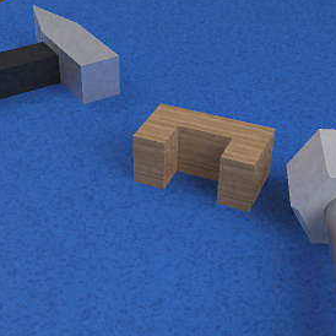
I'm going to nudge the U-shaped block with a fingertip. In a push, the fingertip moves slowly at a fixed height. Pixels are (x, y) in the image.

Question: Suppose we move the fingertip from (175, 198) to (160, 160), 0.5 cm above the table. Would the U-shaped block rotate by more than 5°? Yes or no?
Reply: Yes
